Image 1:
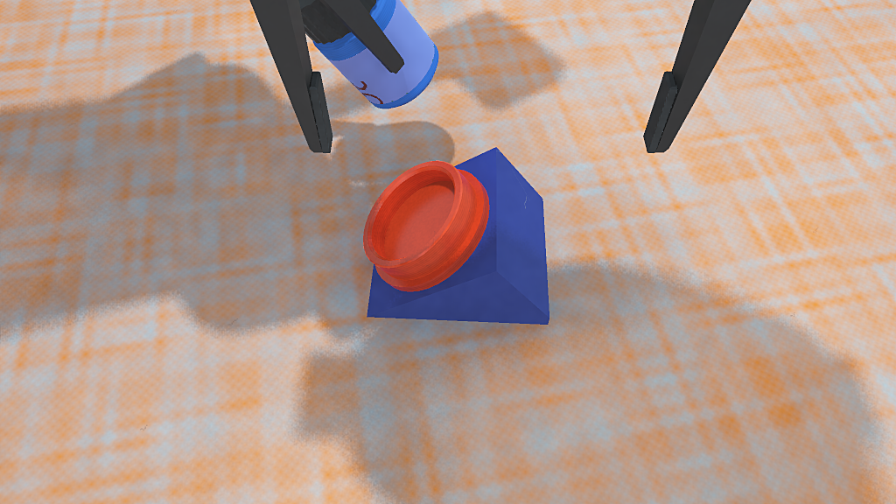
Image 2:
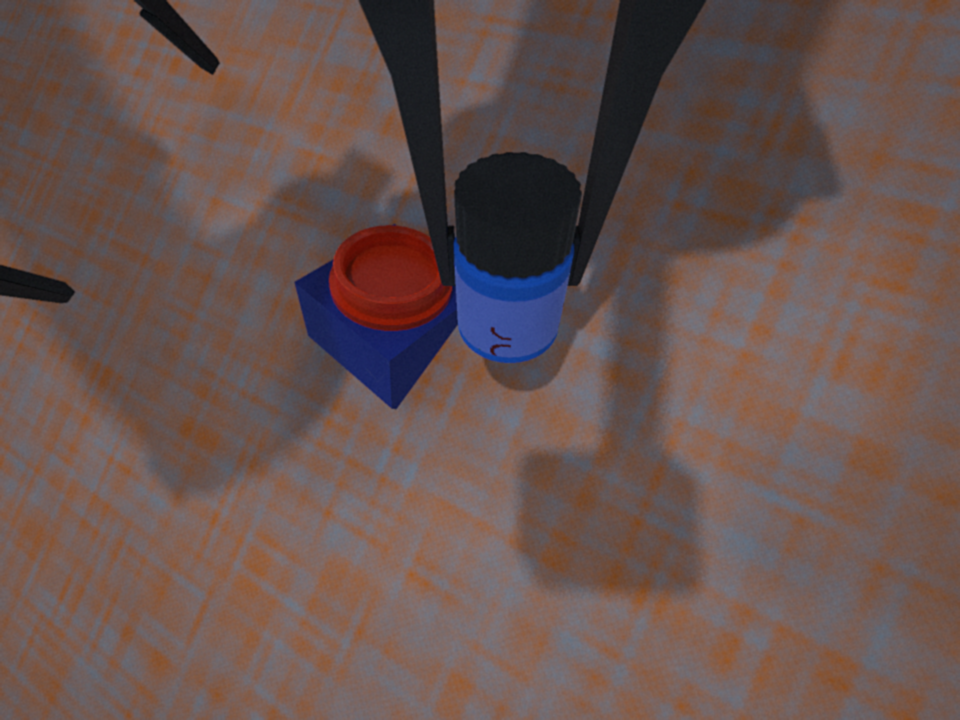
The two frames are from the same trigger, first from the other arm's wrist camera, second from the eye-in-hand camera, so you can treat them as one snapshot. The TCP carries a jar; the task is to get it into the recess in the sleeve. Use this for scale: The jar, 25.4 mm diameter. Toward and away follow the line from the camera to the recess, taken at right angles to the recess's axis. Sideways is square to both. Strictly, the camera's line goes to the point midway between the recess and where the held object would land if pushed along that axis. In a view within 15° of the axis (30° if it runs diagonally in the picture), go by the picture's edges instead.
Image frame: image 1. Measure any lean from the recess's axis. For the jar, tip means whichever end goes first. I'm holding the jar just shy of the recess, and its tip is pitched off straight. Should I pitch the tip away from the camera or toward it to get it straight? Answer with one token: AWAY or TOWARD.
TOWARD

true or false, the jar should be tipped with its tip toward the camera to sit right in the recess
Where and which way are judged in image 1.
true

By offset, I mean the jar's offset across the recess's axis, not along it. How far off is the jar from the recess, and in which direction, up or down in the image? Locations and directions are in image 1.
26.5 mm up

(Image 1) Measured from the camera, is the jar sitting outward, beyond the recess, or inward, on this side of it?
Outward

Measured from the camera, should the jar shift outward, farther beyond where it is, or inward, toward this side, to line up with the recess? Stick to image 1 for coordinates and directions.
Inward
